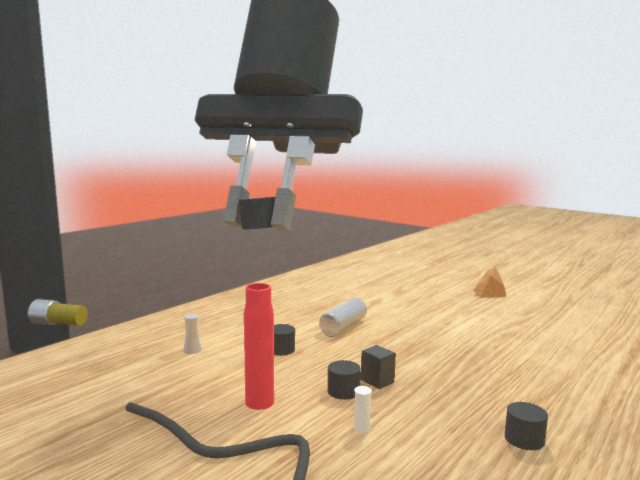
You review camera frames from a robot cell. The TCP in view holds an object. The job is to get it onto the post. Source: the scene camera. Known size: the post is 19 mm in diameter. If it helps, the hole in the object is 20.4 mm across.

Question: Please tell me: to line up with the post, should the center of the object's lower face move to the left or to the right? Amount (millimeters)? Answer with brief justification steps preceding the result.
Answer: Bottom at (260, 227), post at (258, 286)
Gap along the axis ≈ 43.3 mm
Pushed straight on, it lands at (260, 284)
Its miss has a component of 2.4 px to the right
Scale that way ≈ 1.37 px/mm
Offset = 2.4 / 1.37 = 1.8 mm
Answer: Left, 1.8 mm
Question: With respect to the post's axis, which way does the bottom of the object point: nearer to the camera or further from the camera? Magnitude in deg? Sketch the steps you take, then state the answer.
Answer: If it were straight, the object would be seen about 79° from end-on
It's seen about 86° from end-on
Its tail end leans 86 - 79 = 7° further from the camera, so its bottom points nearer to the camera
Answer: Nearer, 7°
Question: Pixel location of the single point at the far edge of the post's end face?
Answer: (258, 282)
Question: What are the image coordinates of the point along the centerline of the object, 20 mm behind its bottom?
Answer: (257, 199)
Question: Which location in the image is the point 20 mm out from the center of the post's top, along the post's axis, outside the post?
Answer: (258, 260)
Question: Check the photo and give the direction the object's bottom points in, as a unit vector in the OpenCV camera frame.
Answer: [0.08, 0.99, 0.10]
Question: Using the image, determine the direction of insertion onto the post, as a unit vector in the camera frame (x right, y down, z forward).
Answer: [-0.01, 0.98, 0.22]
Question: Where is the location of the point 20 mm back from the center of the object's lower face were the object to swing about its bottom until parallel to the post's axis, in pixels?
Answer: (259, 199)
